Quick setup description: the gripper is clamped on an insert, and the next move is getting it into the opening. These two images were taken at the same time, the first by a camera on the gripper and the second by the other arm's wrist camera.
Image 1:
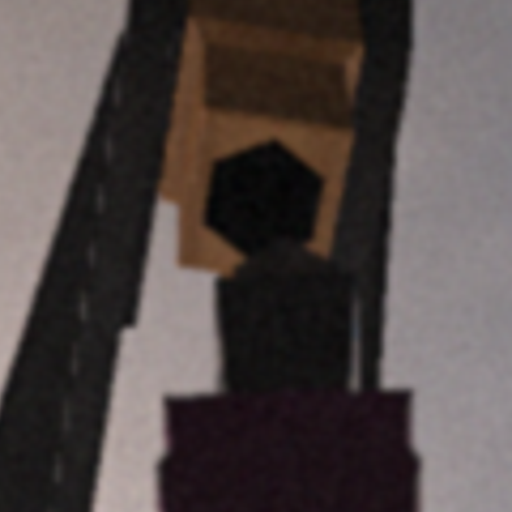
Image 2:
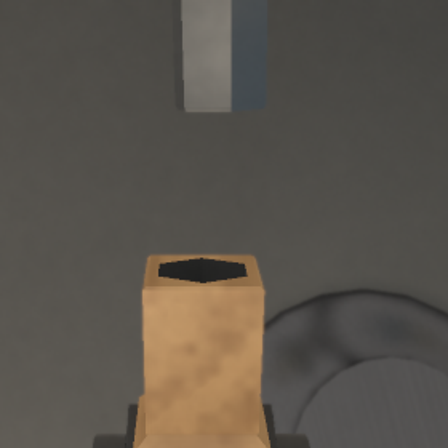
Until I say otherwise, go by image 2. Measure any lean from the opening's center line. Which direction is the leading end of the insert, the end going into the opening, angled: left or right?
right
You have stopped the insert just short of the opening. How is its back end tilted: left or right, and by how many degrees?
Left, 1.7°
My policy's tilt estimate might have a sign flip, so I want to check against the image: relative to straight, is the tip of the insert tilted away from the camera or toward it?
The tip is tilted toward the camera.
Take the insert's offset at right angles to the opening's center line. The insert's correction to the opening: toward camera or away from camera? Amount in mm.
Away from camera, 1 mm.
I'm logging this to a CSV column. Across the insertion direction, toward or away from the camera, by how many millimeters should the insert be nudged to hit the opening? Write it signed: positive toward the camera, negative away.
-1
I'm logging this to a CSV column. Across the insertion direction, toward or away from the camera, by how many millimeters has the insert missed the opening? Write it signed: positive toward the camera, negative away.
1
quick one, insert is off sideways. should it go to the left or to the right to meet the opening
to the left
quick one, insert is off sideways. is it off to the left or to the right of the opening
to the right
